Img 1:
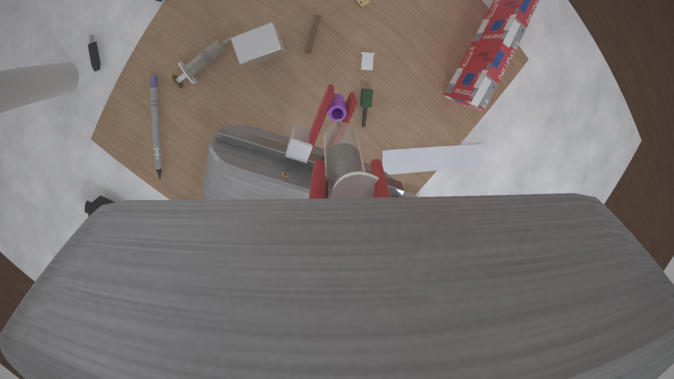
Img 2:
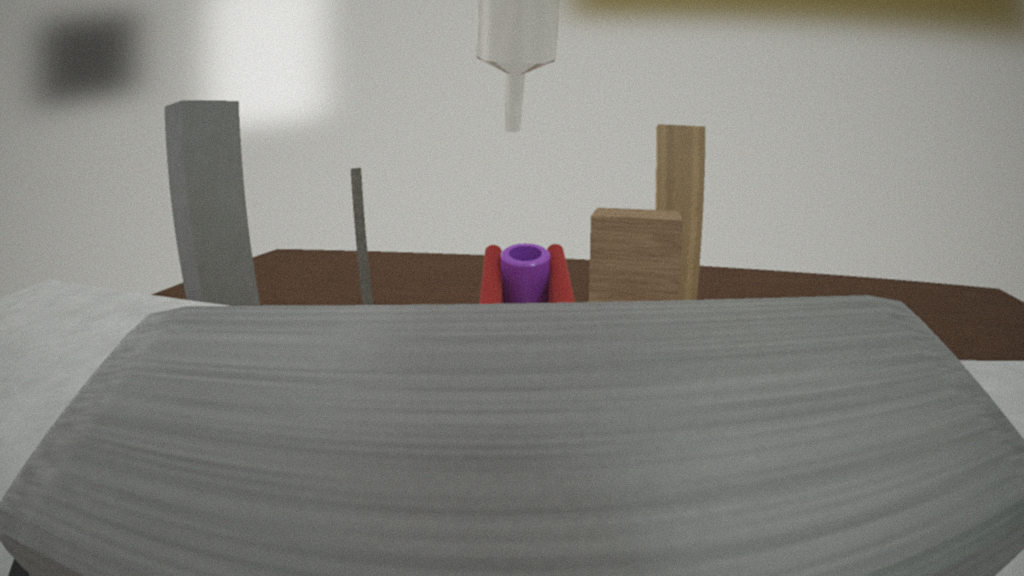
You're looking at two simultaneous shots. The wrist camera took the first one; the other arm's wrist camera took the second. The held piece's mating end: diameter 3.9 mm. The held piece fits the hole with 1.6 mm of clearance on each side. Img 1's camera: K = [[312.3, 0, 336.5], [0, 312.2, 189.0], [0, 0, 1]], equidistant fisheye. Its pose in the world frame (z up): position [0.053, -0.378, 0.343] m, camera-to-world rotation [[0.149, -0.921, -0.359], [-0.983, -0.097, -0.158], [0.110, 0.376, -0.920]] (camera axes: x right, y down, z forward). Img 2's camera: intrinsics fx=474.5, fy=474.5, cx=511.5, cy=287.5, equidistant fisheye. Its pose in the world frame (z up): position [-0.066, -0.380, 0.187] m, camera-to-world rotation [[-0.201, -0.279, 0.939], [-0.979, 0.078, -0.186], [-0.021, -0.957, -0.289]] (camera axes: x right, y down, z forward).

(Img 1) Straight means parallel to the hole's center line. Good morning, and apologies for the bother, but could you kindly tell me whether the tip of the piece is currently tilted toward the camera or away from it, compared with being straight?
Toward

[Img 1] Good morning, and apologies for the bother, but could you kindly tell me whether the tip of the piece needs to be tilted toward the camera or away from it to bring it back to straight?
Away

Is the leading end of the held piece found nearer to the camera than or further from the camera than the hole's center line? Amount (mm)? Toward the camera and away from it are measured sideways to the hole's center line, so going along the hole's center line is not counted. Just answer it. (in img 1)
6.1 mm nearer

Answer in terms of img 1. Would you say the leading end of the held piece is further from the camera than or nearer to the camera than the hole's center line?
nearer

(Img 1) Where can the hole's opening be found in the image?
(337, 113)

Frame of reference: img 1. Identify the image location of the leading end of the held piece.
(338, 121)

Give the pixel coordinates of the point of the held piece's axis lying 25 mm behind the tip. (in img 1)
(342, 149)

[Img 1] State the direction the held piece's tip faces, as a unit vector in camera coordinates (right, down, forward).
[-0.05, -0.65, 0.76]

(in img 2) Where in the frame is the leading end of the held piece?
(512, 130)

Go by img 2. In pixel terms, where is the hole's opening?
(525, 253)

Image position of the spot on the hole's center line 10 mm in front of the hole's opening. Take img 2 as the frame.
(525, 209)

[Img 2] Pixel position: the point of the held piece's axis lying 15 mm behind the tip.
(515, 57)

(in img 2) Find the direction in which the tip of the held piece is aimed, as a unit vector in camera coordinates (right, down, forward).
[-0.04, 0.82, 0.57]

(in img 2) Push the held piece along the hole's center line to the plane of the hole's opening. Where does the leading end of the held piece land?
(514, 241)

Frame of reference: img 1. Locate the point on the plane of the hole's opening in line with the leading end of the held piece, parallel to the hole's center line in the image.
(337, 104)
